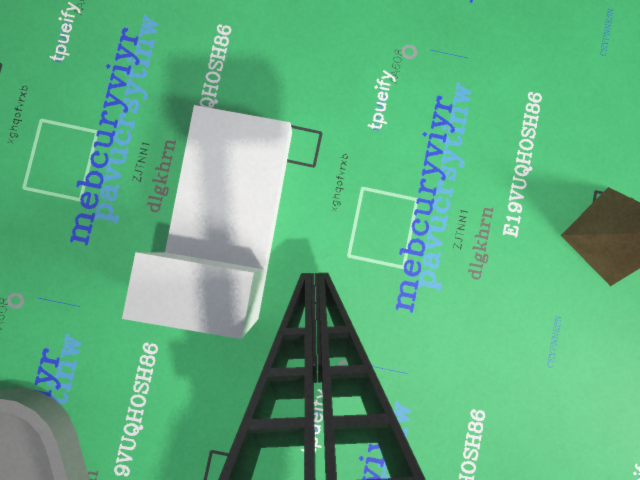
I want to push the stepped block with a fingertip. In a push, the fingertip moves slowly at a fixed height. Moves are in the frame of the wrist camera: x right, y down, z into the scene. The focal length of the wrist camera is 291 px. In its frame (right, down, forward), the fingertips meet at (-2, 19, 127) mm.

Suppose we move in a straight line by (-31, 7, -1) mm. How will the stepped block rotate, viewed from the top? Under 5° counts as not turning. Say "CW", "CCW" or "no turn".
CW
